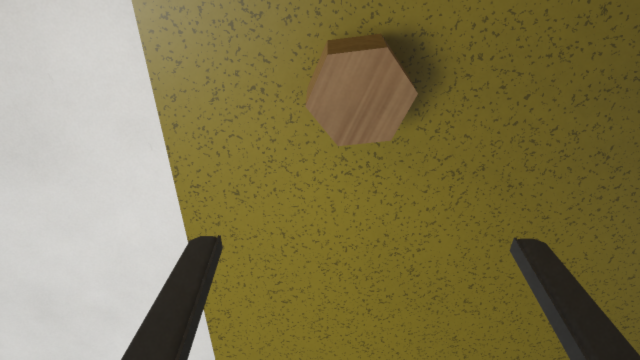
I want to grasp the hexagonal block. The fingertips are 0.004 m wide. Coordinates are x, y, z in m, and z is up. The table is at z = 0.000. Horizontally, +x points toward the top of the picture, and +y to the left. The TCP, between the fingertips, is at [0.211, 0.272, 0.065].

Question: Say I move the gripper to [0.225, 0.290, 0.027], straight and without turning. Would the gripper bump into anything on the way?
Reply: No.

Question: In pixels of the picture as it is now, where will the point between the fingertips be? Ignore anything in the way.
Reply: [300, 123]

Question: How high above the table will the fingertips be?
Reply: 0.027 m

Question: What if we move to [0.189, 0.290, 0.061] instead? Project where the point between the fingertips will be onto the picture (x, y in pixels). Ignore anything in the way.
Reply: [294, 294]

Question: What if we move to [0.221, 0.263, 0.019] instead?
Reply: [385, 122]

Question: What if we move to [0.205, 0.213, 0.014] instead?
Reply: [522, 160]

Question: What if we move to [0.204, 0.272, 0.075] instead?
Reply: [368, 296]
